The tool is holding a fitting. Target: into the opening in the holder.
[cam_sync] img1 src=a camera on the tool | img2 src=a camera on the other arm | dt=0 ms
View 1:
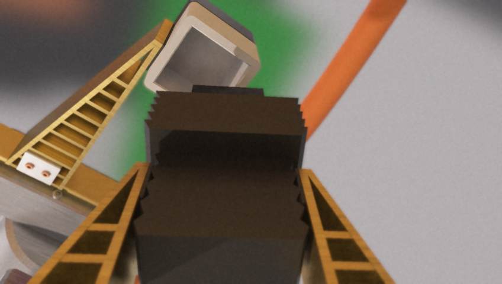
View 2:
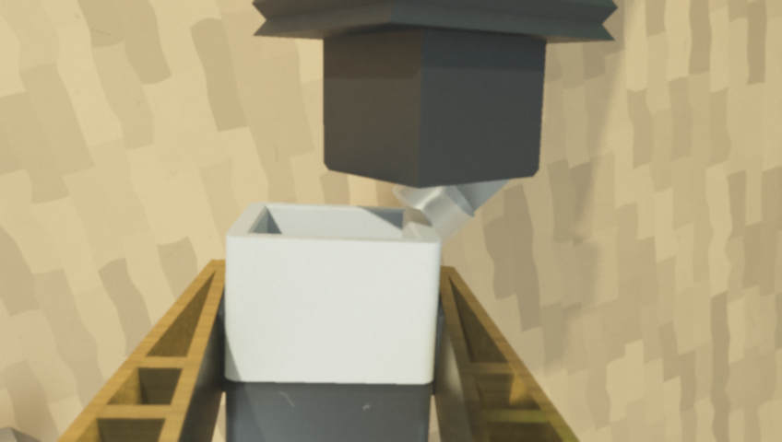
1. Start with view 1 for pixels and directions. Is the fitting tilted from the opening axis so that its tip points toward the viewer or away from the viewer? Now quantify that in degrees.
Away, 0.4°

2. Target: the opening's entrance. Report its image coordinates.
(202, 74)

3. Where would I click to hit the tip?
(227, 116)

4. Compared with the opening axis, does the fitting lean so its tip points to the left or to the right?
Right

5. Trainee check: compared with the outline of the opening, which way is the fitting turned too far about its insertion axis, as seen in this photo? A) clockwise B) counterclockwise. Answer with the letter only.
B

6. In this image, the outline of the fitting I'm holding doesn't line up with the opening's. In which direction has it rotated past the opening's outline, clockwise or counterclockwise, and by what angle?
Counterclockwise, 33.0°.

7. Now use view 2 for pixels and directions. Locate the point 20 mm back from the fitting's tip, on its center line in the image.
(432, 41)

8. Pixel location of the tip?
(428, 173)

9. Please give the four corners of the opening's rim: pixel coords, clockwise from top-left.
(267, 205), (403, 210), (418, 238), (250, 232)

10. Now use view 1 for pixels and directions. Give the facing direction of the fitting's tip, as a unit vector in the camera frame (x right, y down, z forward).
[-0.03, -0.49, 0.87]

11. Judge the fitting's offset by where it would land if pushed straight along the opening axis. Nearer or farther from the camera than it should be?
farther

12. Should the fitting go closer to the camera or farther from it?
Closer

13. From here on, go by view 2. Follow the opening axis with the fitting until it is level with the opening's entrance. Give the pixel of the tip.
(425, 229)

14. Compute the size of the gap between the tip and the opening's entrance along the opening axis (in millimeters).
8.8 mm

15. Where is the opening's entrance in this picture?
(335, 220)

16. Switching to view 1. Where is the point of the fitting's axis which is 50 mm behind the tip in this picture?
(223, 202)

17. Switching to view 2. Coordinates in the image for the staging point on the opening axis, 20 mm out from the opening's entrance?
(340, 96)

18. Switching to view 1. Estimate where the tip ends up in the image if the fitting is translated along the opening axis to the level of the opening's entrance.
(226, 106)

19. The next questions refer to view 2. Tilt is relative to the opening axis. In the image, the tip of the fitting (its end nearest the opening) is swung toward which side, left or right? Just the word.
right

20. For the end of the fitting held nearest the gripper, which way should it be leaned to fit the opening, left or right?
right
